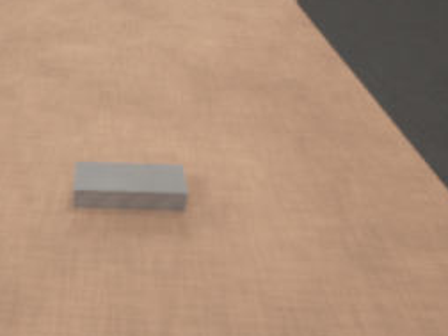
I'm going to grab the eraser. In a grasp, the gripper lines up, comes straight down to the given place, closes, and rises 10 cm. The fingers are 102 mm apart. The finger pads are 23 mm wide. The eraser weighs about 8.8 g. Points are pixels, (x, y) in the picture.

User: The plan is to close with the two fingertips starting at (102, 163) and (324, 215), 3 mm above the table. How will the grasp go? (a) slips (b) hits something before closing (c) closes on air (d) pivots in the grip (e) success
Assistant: b
